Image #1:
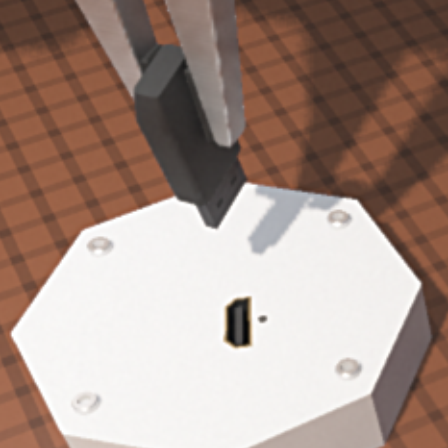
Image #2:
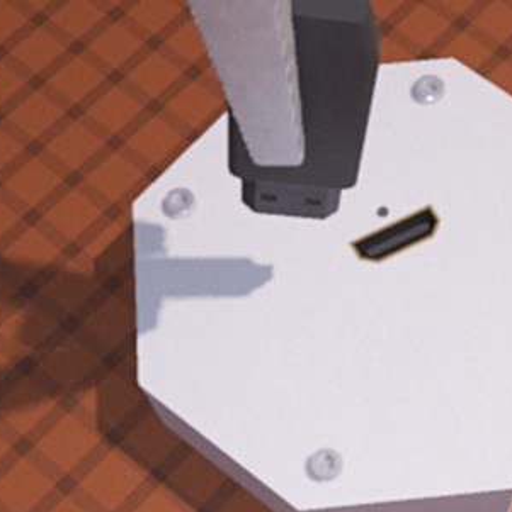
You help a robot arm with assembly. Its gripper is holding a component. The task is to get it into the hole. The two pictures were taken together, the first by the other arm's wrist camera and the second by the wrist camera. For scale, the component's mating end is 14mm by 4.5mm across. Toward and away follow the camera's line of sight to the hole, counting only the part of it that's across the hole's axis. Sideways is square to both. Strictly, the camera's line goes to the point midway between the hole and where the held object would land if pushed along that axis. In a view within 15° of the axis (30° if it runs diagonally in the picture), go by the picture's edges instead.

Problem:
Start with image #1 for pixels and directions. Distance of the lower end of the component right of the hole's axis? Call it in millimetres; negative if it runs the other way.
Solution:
+5.2
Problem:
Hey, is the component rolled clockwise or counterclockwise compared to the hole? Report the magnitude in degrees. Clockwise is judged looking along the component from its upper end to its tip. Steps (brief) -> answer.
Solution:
Across its tip, its midline runs from x=208, y=227 to x=238, y=177
Matched to the hole, that would run from x=224, y=228 to x=222, y=176
So it's rolled about 29° clockwise
Final answer: 29 deg clockwise
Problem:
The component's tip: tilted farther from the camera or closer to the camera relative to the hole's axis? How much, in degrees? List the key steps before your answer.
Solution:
Tip at x=223, y=202
30 mm back along its center line: x=174, y=98
If it were straight, that would be at x=181, y=80
The difference has a component of 14.3 px closer to the camera
At about 3.17 px/mm, that's 14.3 / 3.17 = 4.5 mm
Its upper end leans asin(4.5 / 30) = 9° that way, so its tip points farther from the camera
Final answer: 9 deg farther
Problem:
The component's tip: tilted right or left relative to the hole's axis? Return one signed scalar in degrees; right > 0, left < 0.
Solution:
+5
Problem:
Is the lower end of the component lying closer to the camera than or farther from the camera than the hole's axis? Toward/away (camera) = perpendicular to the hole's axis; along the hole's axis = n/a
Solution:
farther
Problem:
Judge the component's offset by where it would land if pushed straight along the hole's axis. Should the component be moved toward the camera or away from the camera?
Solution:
toward the camera
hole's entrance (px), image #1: x=238, y=322
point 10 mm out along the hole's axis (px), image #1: x=225, y=288
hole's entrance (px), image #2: x=398, y=236
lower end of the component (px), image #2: x=289, y=204
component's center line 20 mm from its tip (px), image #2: x=298, y=107
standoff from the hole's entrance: 18.7 mm
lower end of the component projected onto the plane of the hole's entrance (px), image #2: x=303, y=272
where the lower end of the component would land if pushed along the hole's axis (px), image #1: x=245, y=268
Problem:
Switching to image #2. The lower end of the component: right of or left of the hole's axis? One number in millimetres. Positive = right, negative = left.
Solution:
-15.9
